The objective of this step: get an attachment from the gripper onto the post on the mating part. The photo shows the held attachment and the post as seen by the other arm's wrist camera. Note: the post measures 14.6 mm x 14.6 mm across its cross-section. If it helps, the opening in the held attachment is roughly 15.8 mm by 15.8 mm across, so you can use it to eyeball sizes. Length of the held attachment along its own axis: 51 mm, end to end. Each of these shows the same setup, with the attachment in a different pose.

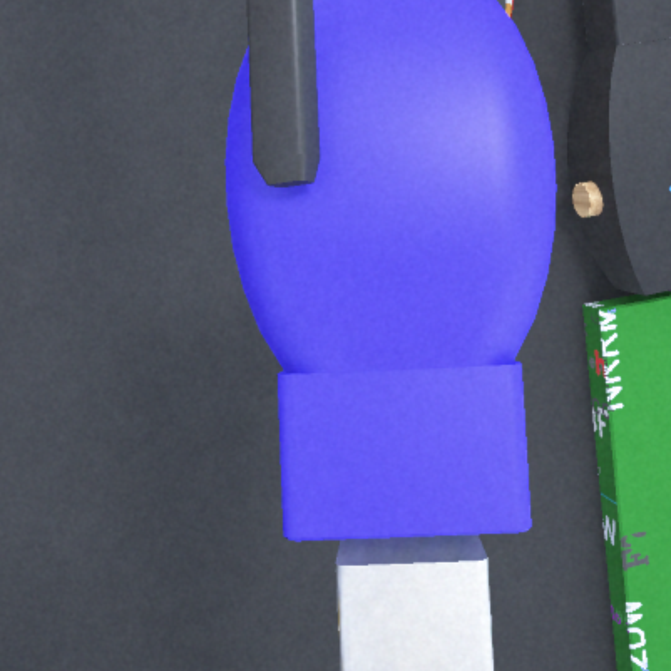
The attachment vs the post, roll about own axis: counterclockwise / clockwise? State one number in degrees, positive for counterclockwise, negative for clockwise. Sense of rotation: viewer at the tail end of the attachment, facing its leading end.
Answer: 0
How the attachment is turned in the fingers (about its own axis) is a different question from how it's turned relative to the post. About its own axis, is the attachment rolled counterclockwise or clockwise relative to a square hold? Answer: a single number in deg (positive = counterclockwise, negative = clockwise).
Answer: 30

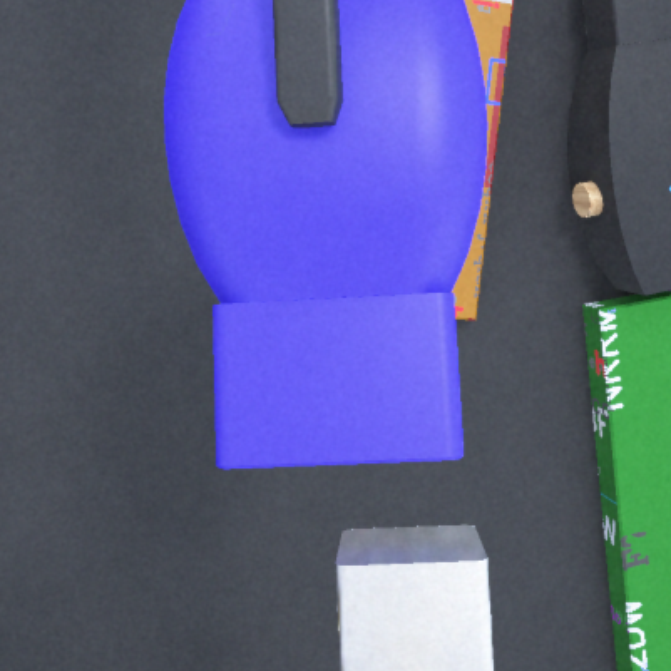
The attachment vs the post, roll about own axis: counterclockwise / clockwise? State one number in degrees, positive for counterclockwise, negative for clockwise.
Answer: -2
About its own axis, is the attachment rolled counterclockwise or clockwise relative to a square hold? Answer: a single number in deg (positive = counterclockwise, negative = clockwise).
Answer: 7

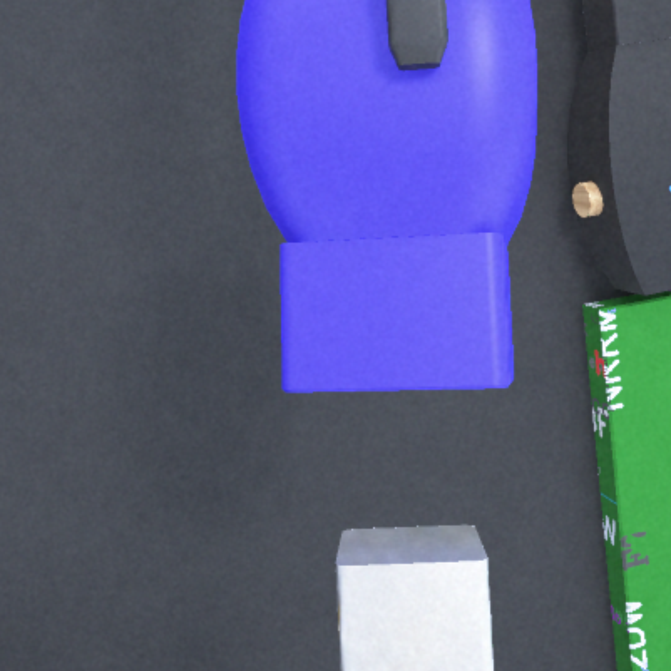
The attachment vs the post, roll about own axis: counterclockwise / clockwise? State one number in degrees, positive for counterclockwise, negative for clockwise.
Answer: -9
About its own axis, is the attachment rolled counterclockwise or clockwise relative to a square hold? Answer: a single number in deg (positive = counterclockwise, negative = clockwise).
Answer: -9

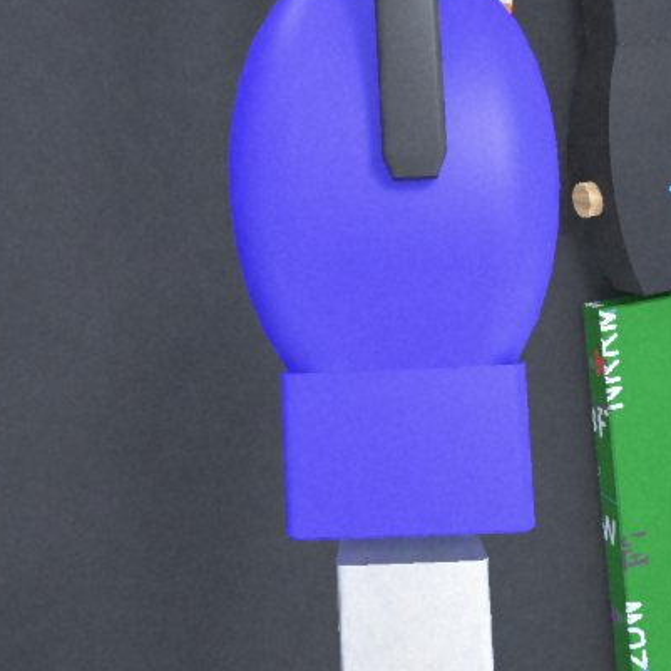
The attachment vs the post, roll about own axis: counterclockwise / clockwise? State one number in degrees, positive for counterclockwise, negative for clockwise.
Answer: 0
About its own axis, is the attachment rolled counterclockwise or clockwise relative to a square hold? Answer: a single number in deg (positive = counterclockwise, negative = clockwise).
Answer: 0

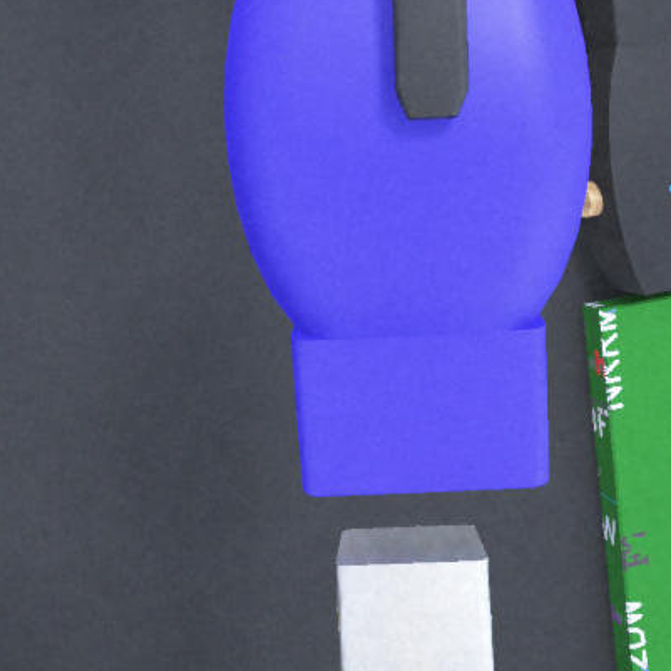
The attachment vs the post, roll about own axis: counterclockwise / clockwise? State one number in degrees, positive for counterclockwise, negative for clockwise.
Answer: -1
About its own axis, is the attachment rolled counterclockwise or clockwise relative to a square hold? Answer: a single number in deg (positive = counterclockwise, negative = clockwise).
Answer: 0

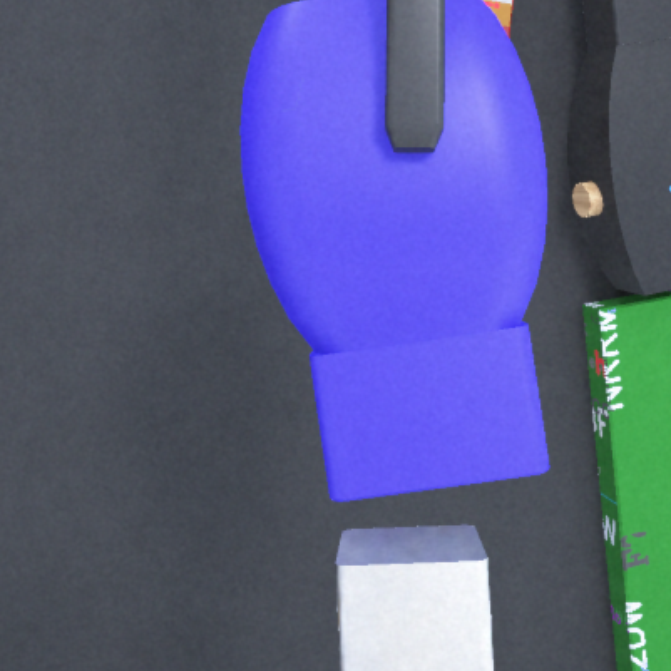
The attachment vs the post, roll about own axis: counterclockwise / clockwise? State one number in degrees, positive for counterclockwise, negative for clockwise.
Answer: 0
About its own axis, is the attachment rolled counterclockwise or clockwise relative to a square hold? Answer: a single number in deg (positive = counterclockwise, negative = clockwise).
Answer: -1

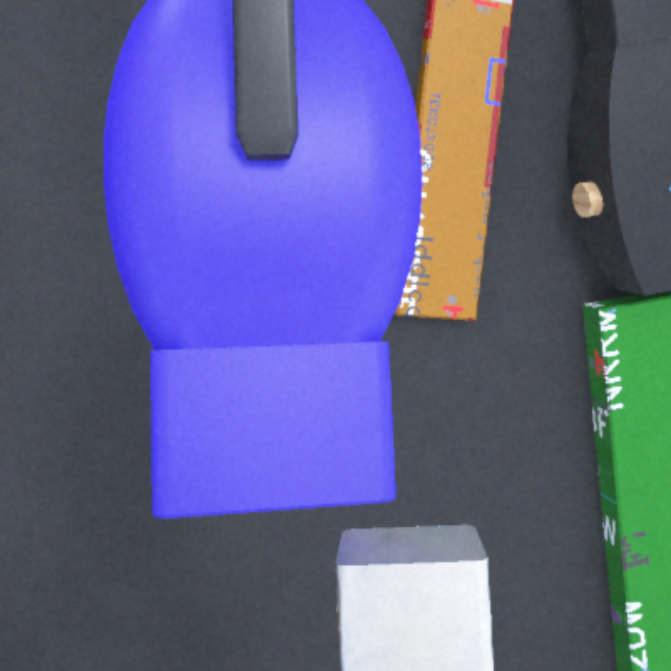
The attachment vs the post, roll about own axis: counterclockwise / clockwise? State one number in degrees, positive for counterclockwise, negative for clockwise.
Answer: 13
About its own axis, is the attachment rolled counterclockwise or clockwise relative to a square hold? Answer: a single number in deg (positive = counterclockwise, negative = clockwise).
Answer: 8
